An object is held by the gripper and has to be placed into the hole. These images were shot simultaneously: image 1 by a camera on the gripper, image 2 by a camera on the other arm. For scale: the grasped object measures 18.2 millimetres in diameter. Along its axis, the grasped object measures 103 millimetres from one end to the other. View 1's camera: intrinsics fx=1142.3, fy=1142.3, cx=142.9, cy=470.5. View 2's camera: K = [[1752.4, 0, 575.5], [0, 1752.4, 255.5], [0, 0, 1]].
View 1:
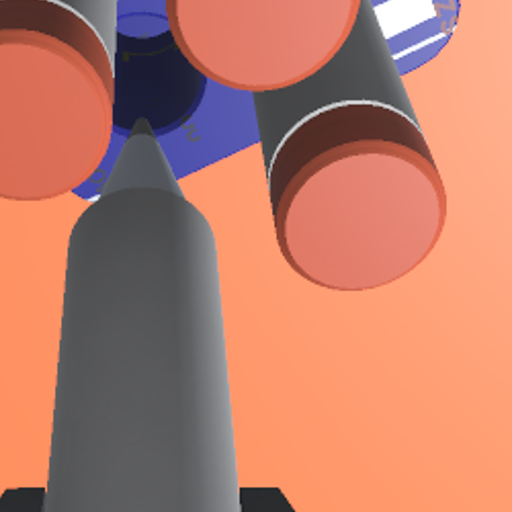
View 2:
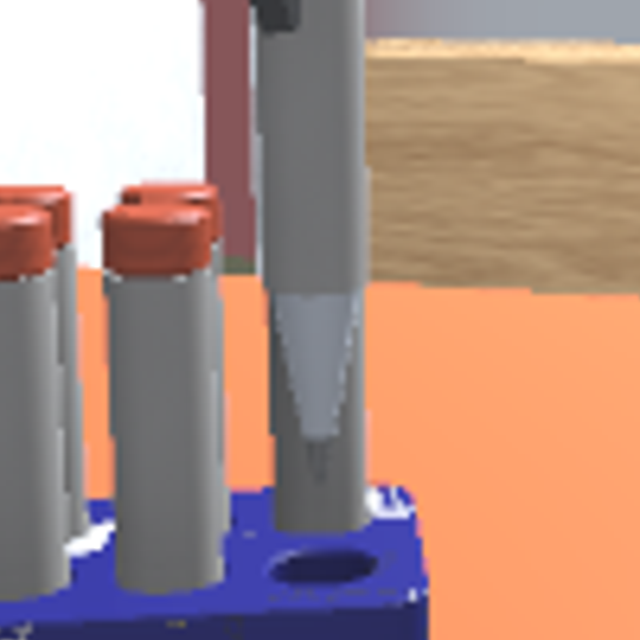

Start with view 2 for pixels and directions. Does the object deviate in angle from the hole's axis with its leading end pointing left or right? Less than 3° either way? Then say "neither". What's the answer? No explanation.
neither
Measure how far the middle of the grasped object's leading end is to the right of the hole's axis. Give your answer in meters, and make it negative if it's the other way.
0.000
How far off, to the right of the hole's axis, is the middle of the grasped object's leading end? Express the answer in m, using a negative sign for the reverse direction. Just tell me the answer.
0.000
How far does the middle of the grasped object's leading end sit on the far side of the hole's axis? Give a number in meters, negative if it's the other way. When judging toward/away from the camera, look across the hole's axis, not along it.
0.000
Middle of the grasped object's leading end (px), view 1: (141, 123)
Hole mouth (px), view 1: (141, 77)
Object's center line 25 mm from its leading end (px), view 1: (141, 211)
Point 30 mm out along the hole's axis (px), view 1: (141, 171)
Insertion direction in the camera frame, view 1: [0.00, -0.68, 0.74]
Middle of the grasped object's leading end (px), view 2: (320, 482)
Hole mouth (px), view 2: (321, 565)
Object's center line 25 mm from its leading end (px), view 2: (316, 343)
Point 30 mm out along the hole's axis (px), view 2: (317, 401)
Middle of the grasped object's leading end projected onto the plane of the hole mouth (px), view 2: (322, 565)
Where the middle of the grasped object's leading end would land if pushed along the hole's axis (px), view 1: (141, 78)
